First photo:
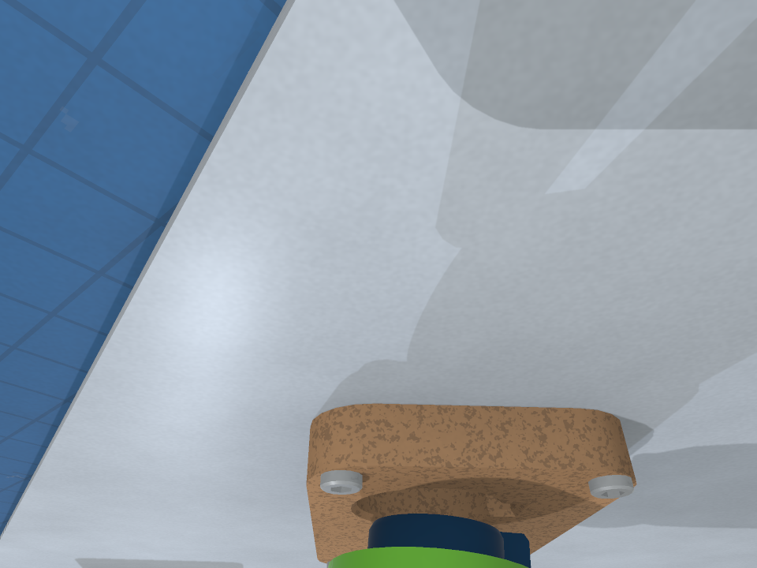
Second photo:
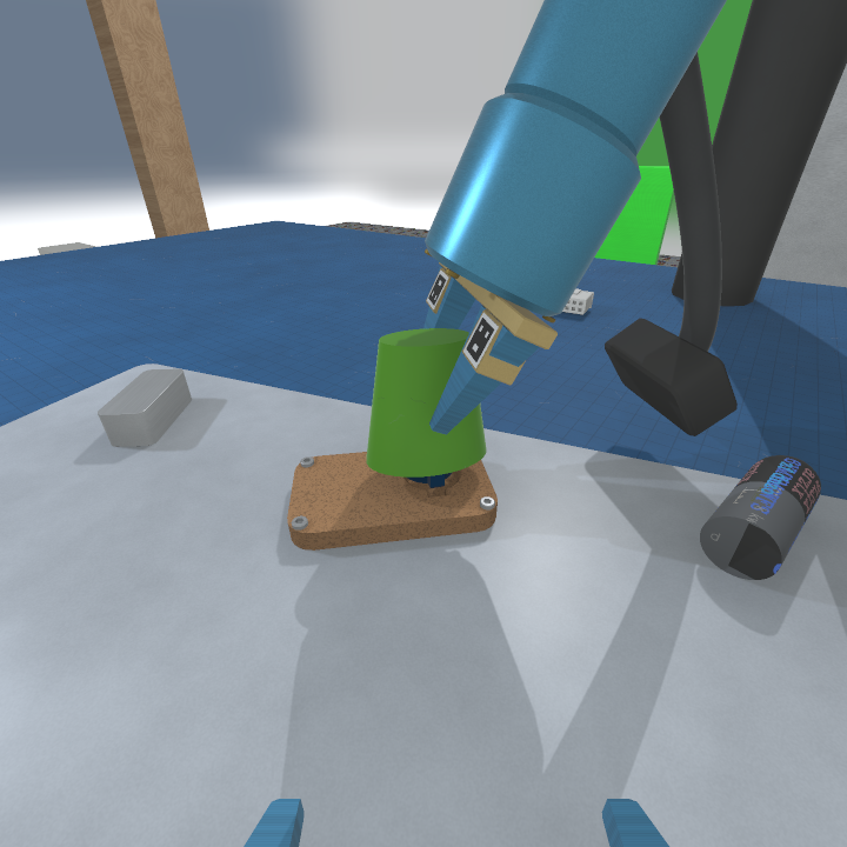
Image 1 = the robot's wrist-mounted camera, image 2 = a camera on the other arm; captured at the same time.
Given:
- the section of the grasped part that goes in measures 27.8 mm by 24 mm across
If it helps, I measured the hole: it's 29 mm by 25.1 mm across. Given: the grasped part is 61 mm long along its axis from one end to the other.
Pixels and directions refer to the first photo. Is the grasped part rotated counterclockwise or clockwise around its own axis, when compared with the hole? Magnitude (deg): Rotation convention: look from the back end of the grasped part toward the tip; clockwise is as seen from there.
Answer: counterclockwise, 7°
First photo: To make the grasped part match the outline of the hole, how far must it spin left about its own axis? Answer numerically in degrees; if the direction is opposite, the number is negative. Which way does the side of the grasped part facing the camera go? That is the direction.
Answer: -7
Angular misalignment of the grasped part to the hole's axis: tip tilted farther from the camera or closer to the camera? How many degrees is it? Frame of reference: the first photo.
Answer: farther, 1°
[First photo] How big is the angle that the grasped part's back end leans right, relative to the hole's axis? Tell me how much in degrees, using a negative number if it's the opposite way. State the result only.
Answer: -5
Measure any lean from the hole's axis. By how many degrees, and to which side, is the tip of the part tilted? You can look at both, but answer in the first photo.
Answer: 5° to the right
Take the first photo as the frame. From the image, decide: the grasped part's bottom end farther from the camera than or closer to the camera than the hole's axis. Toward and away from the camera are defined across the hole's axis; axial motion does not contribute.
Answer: farther
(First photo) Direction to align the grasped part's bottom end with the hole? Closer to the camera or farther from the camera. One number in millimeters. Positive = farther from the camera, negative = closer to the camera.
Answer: -2.7
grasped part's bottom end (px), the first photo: (435, 530)
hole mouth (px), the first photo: (426, 509)
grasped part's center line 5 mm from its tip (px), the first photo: (435, 561)
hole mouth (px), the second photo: (432, 471)
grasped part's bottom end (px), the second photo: (427, 469)
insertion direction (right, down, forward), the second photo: [0.01, 0.85, 0.52]
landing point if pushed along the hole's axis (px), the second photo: (427, 474)
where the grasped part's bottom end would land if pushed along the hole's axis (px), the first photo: (434, 512)
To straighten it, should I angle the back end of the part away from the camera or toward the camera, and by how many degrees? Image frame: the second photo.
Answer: Toward the camera, 5 degrees
